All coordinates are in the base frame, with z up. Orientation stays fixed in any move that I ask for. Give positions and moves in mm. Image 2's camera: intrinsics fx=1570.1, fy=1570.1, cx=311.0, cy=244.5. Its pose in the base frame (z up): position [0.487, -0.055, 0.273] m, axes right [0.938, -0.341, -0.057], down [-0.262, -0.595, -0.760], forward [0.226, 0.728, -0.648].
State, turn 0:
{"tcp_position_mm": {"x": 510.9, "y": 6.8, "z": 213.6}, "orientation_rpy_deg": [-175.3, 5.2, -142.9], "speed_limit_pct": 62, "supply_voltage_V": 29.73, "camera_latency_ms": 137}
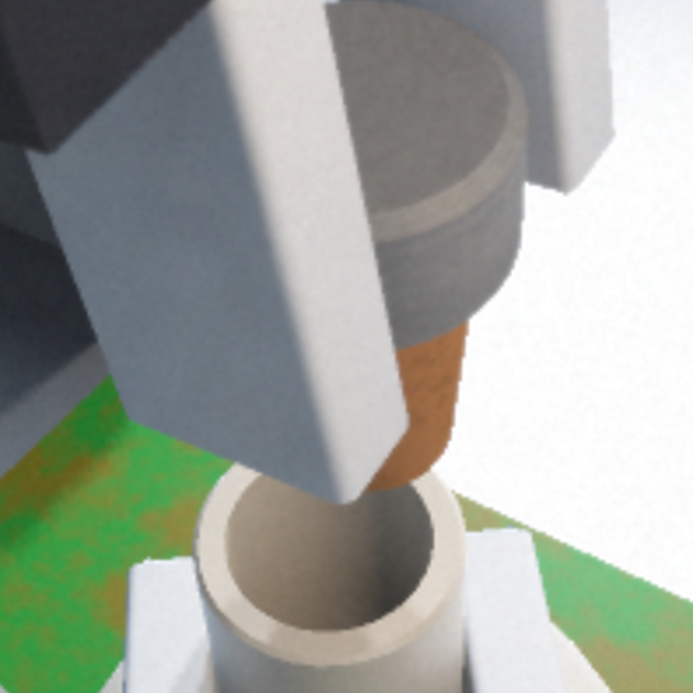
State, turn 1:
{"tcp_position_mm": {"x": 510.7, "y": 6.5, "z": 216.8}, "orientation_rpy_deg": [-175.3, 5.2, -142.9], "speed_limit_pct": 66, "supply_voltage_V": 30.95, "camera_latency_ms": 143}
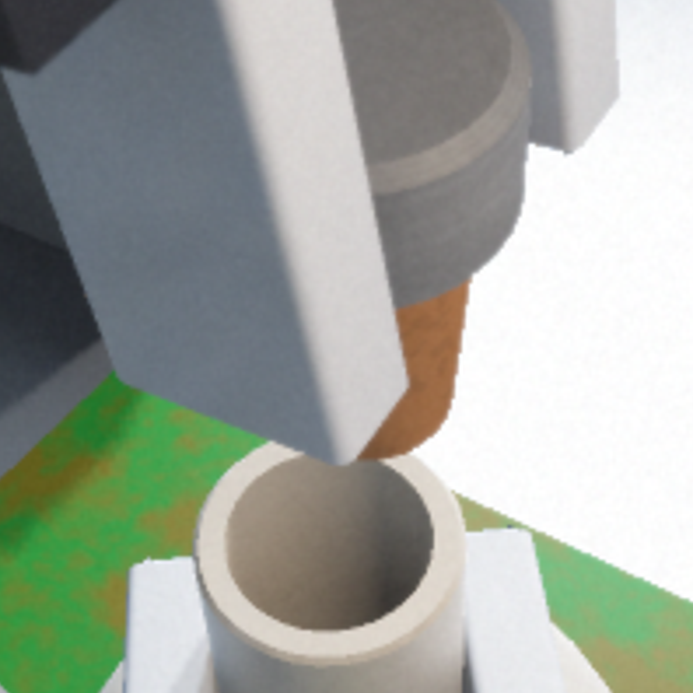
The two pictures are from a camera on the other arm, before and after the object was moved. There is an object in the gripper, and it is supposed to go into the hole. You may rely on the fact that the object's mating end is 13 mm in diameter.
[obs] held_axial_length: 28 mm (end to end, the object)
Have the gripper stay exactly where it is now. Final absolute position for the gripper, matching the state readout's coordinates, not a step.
{"x": 510.7, "y": 6.5, "z": 216.8}

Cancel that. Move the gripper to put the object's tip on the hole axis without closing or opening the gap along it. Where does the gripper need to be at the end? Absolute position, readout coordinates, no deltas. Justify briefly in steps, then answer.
Now at {"x": 510.7, "y": 6.5, "z": 216.8}
Move by {"x": -4.4, "y": -3.3, "z": -0.5}
x: 510.7 - 4.4 = 506.3
y: 6.5 - 3.3 = 3.2
z: 216.8 - 0.5 = 216.3
=> {"x": 506.3, "y": 3.2, "z": 216.3}
